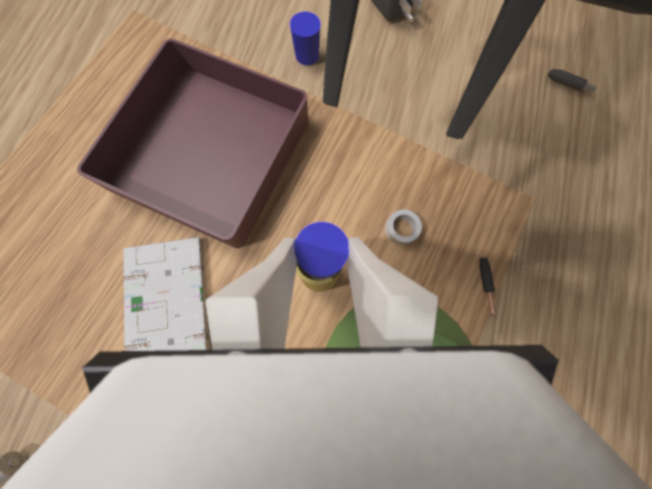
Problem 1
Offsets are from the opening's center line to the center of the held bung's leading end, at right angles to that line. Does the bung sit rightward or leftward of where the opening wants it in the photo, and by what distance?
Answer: Rightward, 2.4 mm
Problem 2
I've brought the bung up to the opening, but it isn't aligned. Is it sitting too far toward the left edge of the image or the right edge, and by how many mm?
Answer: The right edge, 2.4 mm
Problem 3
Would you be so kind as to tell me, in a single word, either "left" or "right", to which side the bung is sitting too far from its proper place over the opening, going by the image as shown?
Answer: right
